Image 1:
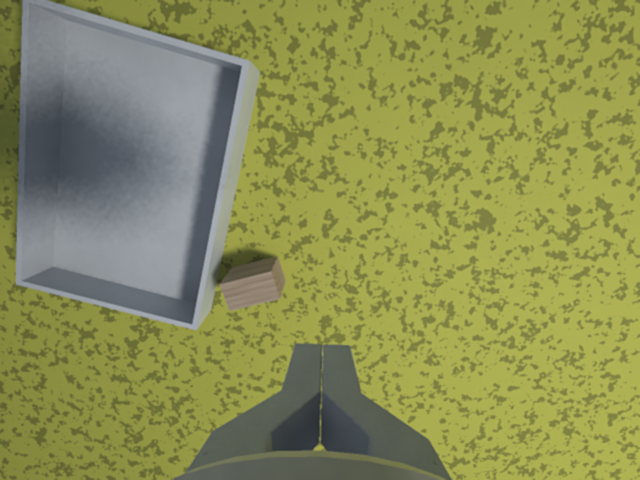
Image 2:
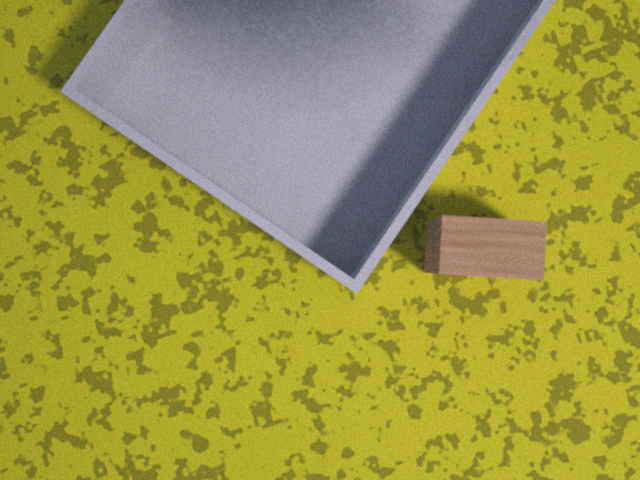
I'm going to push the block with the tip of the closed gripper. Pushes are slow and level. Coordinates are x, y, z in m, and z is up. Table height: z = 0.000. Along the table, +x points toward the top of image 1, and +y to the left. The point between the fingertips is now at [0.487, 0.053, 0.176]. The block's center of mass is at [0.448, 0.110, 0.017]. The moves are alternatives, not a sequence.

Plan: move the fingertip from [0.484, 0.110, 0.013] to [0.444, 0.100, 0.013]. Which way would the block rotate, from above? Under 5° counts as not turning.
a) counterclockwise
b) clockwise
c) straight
b

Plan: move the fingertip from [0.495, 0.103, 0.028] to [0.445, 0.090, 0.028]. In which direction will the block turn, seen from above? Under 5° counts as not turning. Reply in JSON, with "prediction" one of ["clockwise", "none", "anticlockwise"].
{"prediction": "clockwise"}
